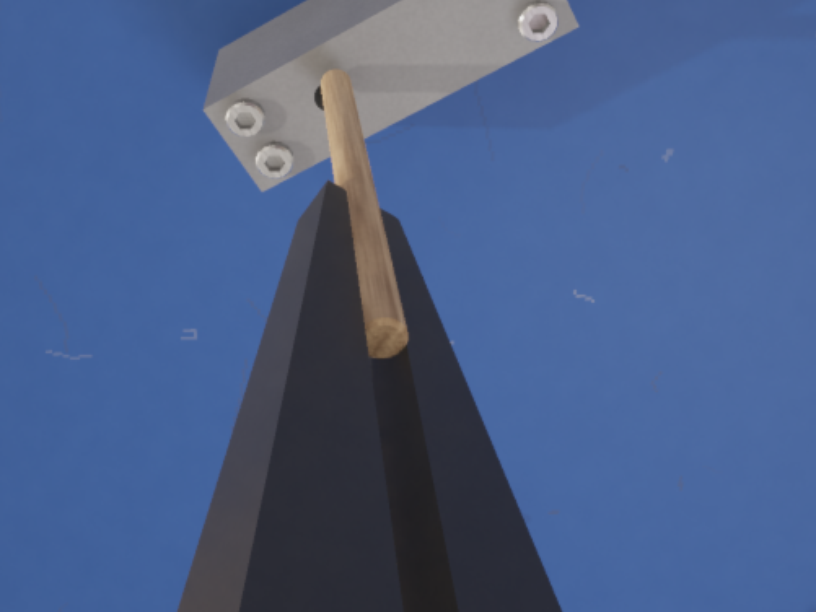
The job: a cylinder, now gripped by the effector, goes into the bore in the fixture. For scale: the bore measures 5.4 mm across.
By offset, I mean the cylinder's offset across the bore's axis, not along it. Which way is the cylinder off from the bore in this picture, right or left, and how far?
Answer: Right, 1.0 mm
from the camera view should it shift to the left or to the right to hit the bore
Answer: to the left
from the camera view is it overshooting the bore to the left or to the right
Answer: to the right
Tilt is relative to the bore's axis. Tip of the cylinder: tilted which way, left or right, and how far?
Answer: 3° to the left
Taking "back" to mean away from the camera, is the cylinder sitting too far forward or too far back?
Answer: too far forward
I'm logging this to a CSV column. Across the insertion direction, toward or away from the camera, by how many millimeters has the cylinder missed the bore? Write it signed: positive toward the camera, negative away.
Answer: 3.3
